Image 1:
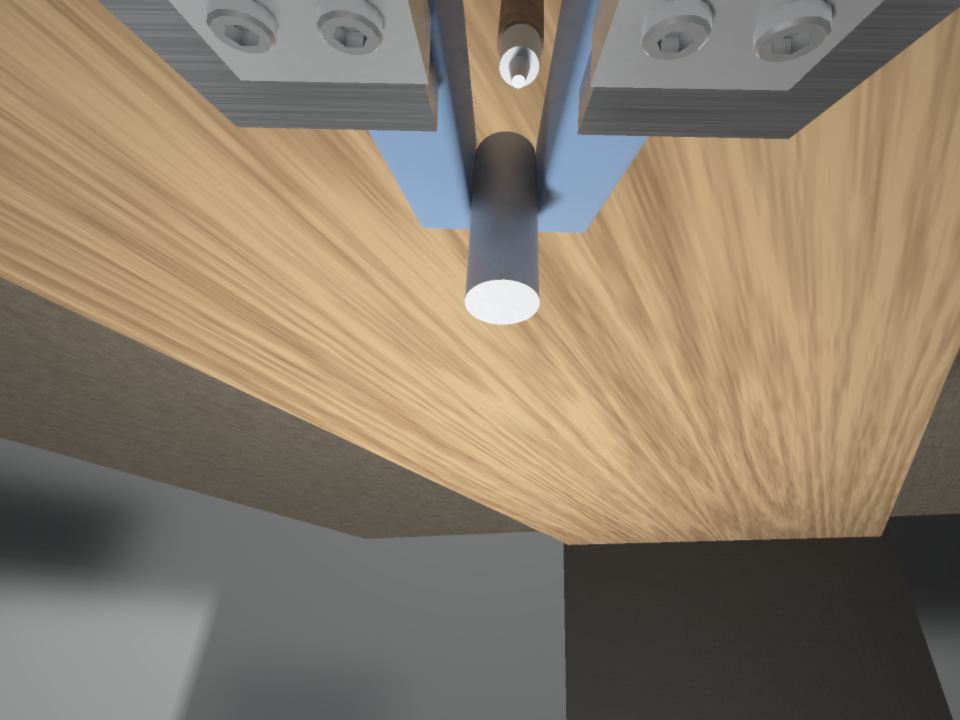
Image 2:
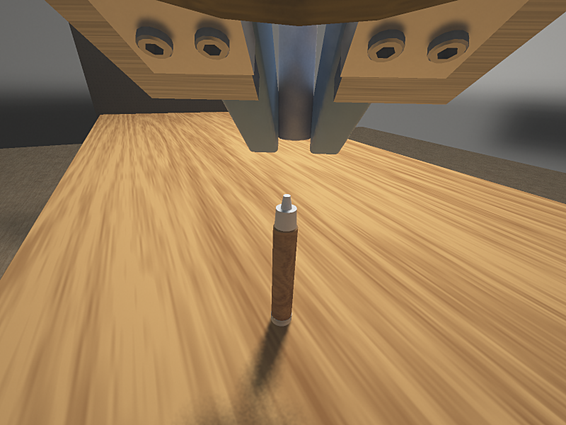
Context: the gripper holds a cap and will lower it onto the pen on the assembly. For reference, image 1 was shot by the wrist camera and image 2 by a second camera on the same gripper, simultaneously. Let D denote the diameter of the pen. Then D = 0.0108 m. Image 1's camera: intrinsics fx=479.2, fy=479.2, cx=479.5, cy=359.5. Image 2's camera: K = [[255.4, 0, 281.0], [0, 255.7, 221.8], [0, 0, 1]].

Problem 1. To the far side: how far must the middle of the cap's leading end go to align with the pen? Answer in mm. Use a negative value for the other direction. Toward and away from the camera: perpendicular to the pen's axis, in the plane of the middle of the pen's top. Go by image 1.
-3
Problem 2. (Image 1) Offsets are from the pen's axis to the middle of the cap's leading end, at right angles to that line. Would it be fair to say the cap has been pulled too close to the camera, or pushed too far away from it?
pushed
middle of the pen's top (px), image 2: [286, 195]
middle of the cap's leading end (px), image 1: [505, 158]
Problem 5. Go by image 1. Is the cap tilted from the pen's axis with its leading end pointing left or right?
left
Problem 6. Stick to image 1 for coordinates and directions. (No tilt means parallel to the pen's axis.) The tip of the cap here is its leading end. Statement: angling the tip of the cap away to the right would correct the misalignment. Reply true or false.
true
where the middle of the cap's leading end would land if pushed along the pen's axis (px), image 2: [291, 193]
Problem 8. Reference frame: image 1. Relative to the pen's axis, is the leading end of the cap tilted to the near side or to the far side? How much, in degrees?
near side, 1 deg
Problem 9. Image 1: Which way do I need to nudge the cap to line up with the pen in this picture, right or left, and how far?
Right, 2 mm
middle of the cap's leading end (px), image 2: [294, 137]
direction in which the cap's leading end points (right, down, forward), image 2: [-0.01, 0.88, 0.48]
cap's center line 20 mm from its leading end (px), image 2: [296, 82]
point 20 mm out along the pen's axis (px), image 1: [515, 133]
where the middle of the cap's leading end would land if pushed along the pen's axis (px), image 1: [509, 92]
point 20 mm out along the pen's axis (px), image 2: [289, 150]
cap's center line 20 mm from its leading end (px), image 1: [503, 224]
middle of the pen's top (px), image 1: [518, 81]
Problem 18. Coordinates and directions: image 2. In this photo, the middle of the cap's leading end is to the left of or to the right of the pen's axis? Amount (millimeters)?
right, 2 mm
